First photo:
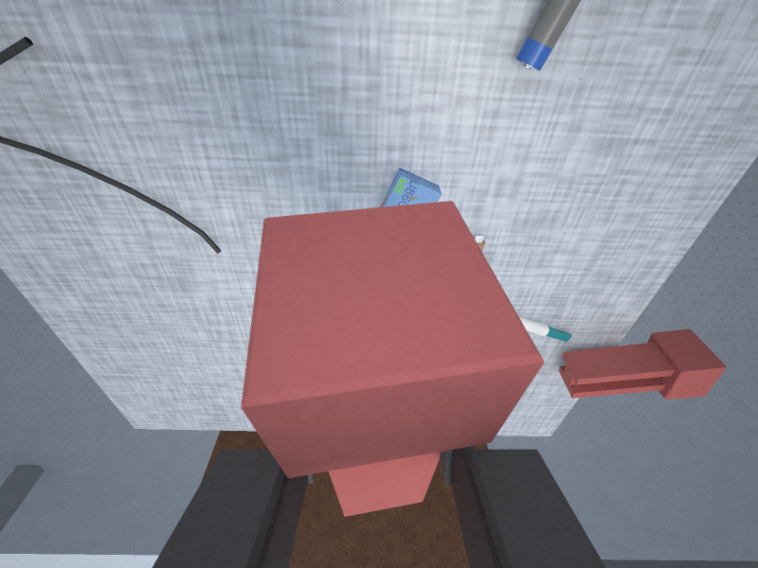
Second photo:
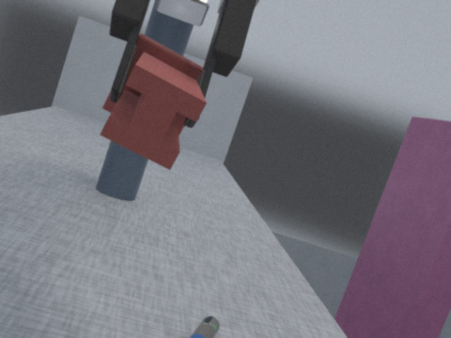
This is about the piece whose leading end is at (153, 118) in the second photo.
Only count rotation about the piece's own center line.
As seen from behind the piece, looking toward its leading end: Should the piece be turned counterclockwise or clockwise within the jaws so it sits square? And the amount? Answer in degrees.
Clockwise, 9.2°
